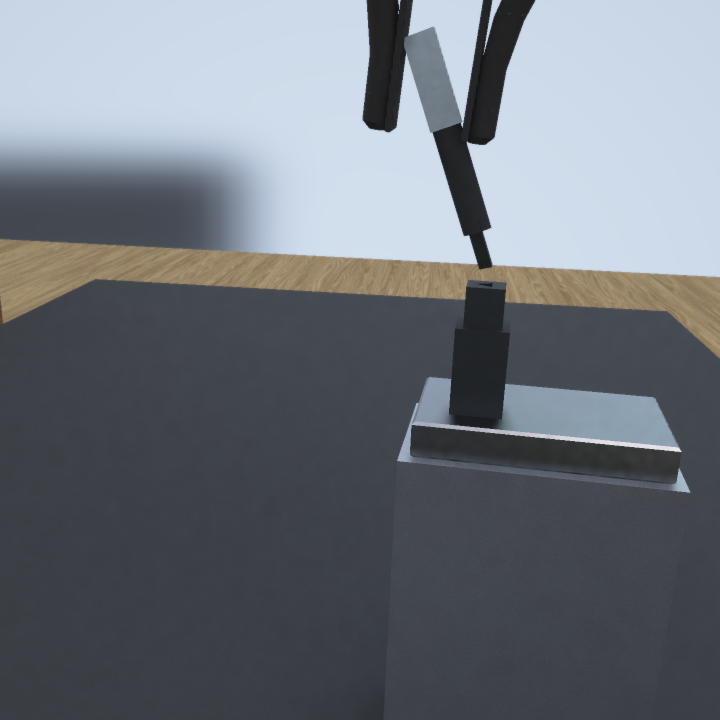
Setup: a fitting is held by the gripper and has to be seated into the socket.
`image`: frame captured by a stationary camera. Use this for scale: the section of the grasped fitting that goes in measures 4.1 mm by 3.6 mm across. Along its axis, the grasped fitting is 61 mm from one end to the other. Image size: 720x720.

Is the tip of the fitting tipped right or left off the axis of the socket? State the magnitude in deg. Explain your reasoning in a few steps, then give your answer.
Tip at (488, 267)
50 mm back along its center line: (432, 78)
If it were straight, that would be at (504, 67)
The difference has a component of 71.7 px left
At about 4.04 px/mm, that's 71.7 / 4.04 = 17.7 mm
Its rear end leans asin(17.7 / 50) = 21° that way, so its tip points right
Final answer: Right, 21°
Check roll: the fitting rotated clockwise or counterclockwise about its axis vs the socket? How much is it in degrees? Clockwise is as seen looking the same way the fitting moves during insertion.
Can't tell exactly from this view: somewhere between 8° clockwise and 22° counterclockwise. I'd look again from closer, or from another side.
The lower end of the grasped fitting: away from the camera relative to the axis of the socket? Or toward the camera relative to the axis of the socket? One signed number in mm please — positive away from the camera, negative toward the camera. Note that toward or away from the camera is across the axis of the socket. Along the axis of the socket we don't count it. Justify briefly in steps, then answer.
Tip at (488, 267), socket at (486, 284)
Gap along the axis ≈ 4.1 mm
Pushed straight in, it lands at (486, 282)
Its miss has a component of 2.6 px away from the camera
Scale that way ≈ 0.76 px/mm
Offset = 2.6 / 0.76 = 3.4 mm
Final answer: 3.4
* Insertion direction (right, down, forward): [-0.03, 0.95, 0.30]
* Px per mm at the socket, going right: 3.8
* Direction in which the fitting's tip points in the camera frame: [0.32, 0.92, 0.23]
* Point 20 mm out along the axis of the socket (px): (493, 207)
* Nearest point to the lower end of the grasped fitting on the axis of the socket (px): (487, 269)
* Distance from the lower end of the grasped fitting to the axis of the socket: 3.4 mm
